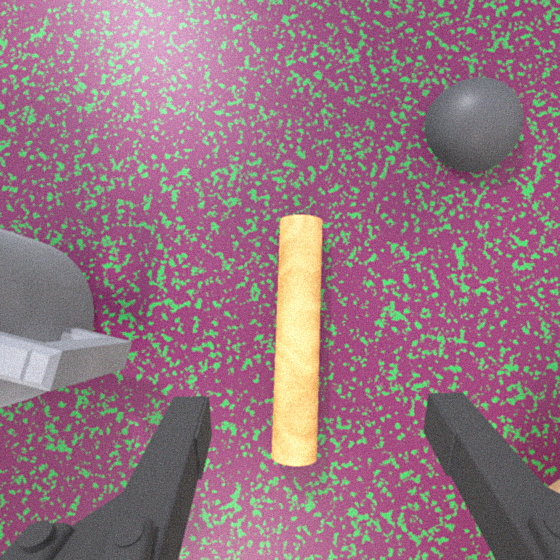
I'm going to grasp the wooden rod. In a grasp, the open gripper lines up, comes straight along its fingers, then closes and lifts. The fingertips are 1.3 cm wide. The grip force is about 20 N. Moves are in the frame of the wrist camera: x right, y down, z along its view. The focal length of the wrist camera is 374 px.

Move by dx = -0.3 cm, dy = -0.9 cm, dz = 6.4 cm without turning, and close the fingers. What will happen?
It's held firmly, and lifts cleanly.

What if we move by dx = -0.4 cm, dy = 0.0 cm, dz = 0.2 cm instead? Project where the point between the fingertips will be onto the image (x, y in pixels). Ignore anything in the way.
(302, 411)

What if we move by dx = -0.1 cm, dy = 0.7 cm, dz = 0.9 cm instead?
(311, 426)
